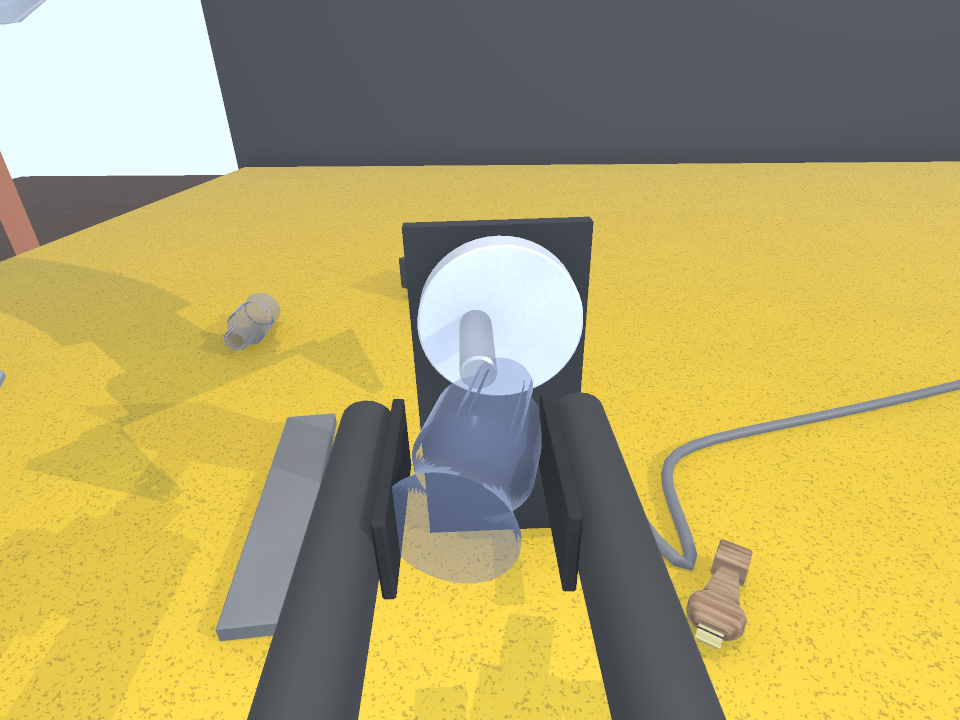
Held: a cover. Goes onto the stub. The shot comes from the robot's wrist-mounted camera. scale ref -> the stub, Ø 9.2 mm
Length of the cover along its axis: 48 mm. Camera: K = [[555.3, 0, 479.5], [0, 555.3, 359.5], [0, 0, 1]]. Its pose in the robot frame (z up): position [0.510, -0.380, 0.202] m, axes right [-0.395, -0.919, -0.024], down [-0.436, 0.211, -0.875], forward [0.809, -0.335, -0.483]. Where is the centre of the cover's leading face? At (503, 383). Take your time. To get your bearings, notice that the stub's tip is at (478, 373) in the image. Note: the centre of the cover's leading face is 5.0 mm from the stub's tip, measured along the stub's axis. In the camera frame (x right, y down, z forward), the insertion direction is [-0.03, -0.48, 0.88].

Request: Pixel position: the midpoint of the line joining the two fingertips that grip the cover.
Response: (473, 429)

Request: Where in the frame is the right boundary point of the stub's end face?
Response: (494, 372)

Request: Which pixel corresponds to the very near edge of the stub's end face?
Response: (477, 359)

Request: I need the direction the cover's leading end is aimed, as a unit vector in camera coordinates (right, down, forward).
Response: [0.22, -0.46, 0.86]

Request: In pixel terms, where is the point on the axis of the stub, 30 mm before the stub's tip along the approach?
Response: (483, 451)

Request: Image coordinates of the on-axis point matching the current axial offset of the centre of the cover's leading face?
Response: (479, 384)

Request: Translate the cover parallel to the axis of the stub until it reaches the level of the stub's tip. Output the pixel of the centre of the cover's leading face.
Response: (502, 372)

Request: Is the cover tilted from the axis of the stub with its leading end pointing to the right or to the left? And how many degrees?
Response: 14° right

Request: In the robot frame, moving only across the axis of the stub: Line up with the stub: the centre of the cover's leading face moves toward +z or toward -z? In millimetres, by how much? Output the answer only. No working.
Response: 0 mm

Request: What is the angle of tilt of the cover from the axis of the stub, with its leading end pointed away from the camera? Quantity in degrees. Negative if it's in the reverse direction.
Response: 2

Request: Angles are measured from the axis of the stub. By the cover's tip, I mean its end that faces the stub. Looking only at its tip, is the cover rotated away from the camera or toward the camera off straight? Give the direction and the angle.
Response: Away from the camera, 2°

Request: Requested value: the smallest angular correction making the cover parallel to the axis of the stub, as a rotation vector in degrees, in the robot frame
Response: [0, -1, 15]

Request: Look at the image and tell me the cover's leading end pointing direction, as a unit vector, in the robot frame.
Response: [0.81, -0.59, -0.02]

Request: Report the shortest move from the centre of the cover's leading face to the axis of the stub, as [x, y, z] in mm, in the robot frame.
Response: [2.1, 5.4, -0.1]
